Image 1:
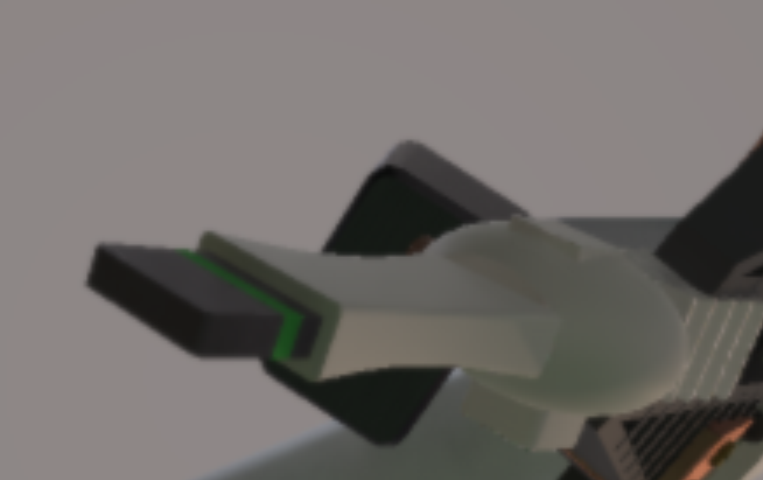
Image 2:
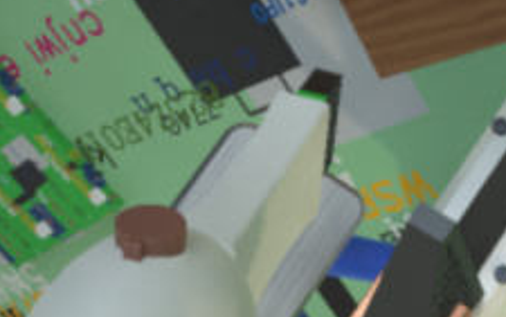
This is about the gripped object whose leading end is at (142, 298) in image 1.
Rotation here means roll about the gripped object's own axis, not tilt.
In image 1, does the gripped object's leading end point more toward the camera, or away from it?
Toward

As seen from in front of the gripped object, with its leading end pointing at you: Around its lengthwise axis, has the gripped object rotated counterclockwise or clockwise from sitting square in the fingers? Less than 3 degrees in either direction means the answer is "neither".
Counterclockwise

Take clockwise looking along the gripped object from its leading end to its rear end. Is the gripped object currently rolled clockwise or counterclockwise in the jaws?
Counterclockwise

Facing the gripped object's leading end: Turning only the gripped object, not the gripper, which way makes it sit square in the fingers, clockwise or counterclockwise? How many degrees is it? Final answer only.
Clockwise, 16.8 degrees
